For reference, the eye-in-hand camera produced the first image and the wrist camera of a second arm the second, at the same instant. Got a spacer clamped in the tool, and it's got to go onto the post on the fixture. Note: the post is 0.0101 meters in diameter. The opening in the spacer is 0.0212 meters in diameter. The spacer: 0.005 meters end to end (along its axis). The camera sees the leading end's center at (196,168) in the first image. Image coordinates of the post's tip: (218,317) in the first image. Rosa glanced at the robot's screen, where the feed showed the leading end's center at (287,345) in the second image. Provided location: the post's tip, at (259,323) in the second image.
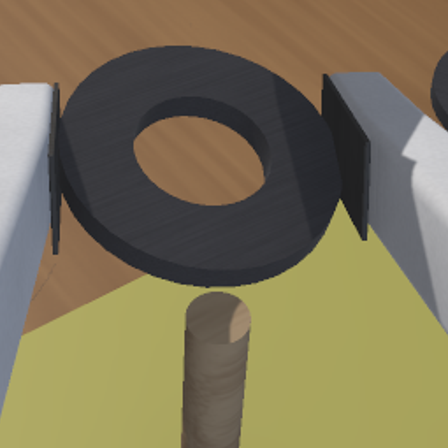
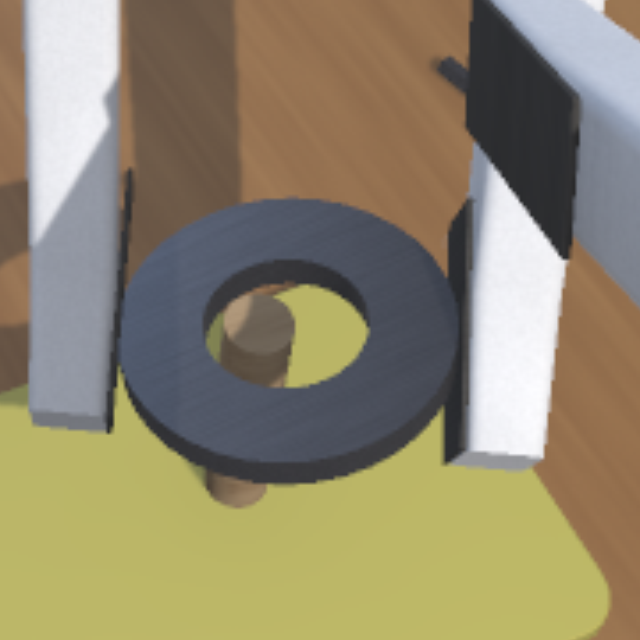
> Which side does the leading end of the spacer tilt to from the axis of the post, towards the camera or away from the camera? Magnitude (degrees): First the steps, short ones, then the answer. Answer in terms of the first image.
Leading end at (196,168)
10 mm back along its center line: (209,125)
If it were straight, that would be at (198,120)
The difference has a component of 3.5 px towards the camera
At about 4.68 px/mm, that's 3.5 / 4.68 = 0.7 mm
Its top leans asin(0.7 / 10) = 4° that way, so its leading end points away from the camera
Answer: 4° away

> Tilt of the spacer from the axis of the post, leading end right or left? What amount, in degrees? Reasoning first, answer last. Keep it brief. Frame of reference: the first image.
Leading end at (196,168)
10 mm back along its center line: (209,125)
If it were straight, that would be at (198,120)
The difference has a component of 11.6 px right
At about 6.8 px/mm, that's 11.6 / 6.8 = 1.7 mm
Its top leans asin(1.7 / 10) = 10° that way, so its leading end points left
Answer: 10° left

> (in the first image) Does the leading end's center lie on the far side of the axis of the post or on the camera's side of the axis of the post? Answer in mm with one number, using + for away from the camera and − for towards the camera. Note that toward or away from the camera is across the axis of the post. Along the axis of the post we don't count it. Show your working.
The first image: leading end at (196,168), post at (218,317)
The second image: leading end at (287,345), post at (259,323)
Let g be the gap along the axis, d the offset away from the first image's camera, and s the offset to the right in the first image
s ≈ -4.4 mm
In the first image it looks 22.0 mm out along the axis: 0.61 g + 0.79 d + 0.02 s = 22.0
In the second image it looks -2.2 mm out along the axis: 0.57 g - 0.82 d + 0.03 s = -2.2
Solving: g = 17.3 mm, d = 14.6 mm
Answer: 14.6

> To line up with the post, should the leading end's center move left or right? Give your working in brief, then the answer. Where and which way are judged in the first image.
Leading end at (196,168), post at (218,317)
Gap along the axis ≈ 17.4 mm
Pushed straight on, it lands at (193,243)
Its miss has a component of 28.1 px left
Scale that way ≈ 6.35 px/mm
Offset = 28.1 / 6.35 = 4.4 mm
Answer: Right
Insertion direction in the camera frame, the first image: [-0.02, 0.75, 0.66]
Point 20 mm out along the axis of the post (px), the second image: (272,237)
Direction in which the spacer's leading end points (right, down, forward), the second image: [0.13, 0.76, 0.64]
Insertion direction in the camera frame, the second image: [-0.02, 0.69, 0.73]
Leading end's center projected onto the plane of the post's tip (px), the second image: (274,417)
